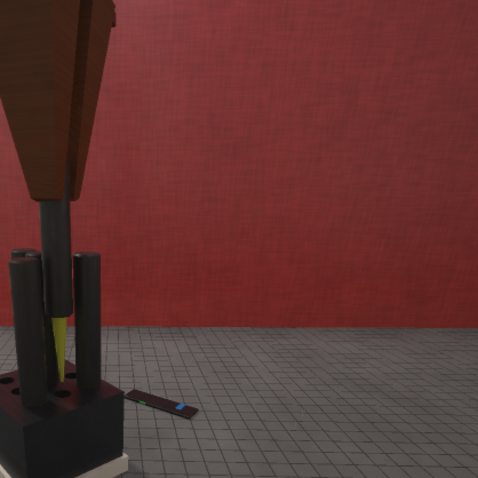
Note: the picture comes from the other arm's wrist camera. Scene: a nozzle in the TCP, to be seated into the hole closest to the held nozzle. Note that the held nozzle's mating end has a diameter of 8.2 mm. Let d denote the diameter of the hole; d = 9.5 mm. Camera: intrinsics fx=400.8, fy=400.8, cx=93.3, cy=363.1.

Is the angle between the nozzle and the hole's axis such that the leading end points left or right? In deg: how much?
0°
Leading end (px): (62, 381)
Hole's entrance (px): (62, 393)
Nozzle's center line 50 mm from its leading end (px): (58, 289)
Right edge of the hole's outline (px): (71, 393)
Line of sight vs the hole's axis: 64°
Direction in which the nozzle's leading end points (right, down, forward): [0.01, 0.93, 0.38]
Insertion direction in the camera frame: [0.01, 0.93, 0.38]
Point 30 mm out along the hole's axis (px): (60, 342)
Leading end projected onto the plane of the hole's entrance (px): (62, 393)
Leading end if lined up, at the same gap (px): (62, 381)
